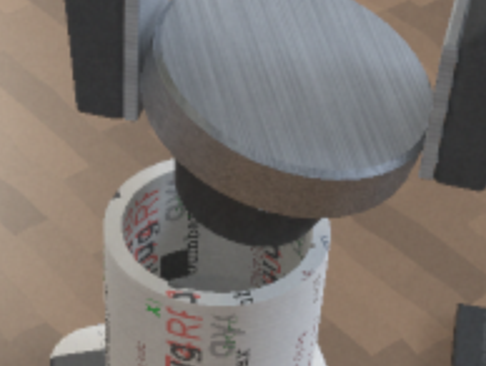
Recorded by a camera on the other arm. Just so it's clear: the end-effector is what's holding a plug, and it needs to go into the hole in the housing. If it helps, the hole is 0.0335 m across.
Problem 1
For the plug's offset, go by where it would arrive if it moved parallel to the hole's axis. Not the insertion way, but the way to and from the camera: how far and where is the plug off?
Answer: 2.5 mm too far from the camera
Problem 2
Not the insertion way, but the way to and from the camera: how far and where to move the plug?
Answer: 2.5 mm closer to the camera
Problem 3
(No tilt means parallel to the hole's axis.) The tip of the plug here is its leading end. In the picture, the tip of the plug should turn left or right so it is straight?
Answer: right
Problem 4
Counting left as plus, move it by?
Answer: 4.7 mm
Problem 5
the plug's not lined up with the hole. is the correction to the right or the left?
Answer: to the left
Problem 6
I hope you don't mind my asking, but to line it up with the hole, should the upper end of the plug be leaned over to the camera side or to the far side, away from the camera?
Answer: Far side
